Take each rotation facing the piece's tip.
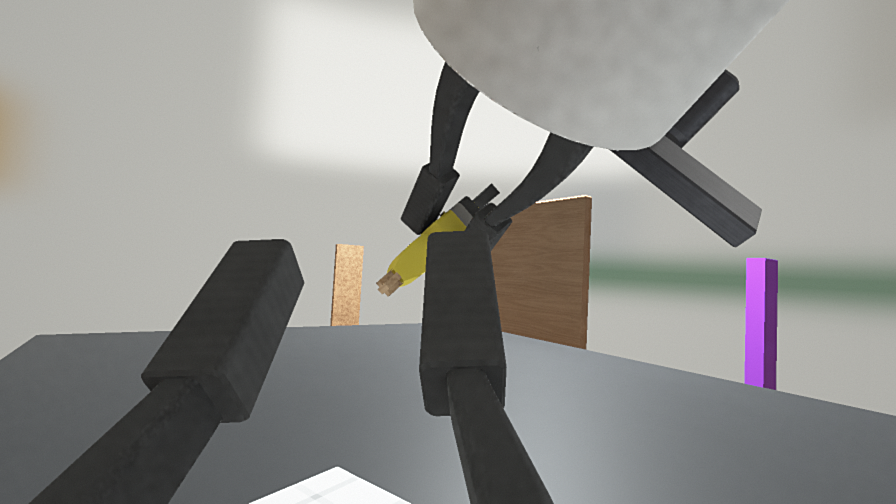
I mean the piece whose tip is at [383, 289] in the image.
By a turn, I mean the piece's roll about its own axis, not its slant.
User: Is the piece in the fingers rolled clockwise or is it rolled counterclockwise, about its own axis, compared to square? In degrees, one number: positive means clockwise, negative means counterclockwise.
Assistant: 14
